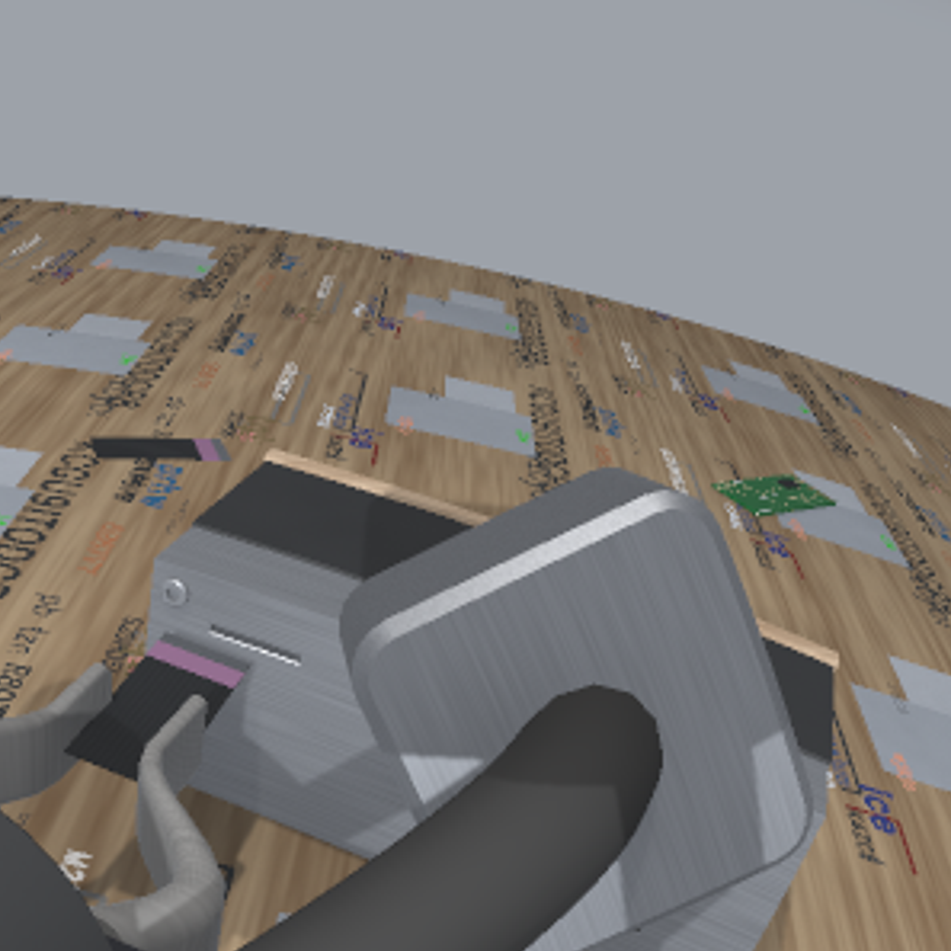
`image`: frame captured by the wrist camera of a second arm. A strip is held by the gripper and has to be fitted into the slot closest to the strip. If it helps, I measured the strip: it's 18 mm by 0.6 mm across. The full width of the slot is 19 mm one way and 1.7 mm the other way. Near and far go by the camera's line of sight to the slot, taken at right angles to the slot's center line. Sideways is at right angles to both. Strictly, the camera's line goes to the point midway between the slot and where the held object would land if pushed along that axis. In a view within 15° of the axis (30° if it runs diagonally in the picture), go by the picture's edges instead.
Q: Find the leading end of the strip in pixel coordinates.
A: [207, 648]

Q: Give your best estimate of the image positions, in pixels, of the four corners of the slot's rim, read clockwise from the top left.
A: [211, 625], [299, 656], [298, 663], [210, 632]

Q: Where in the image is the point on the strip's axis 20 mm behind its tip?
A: [170, 696]

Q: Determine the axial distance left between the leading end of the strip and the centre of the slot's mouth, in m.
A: 0.0067

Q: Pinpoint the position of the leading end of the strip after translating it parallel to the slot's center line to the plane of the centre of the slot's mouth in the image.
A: [221, 634]

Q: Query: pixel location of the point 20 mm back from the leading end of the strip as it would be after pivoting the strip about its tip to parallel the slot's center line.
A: [161, 696]

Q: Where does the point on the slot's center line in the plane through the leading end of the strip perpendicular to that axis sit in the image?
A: [240, 659]

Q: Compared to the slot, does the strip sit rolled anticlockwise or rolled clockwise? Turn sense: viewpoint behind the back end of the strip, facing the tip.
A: Clockwise

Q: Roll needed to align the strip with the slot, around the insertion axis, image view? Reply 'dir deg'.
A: ccw 5

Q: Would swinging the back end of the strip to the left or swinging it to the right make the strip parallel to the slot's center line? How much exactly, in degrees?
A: 3° left

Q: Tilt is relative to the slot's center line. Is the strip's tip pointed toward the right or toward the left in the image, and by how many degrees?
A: Toward the left, 3°

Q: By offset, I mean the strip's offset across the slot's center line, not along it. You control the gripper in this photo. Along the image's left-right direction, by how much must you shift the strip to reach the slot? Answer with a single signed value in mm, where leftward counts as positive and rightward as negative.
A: -6.0 mm

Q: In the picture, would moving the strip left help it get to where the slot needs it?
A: No

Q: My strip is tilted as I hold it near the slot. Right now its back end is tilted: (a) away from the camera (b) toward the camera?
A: b

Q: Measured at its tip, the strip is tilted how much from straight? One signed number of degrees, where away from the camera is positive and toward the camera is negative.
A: +4°

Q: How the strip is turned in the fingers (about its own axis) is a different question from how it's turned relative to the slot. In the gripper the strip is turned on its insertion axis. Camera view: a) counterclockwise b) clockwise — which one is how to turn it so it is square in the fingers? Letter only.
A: a

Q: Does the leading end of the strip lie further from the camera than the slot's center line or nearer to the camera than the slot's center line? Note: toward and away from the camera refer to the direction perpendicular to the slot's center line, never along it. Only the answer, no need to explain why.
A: Further

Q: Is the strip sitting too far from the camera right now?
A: Yes
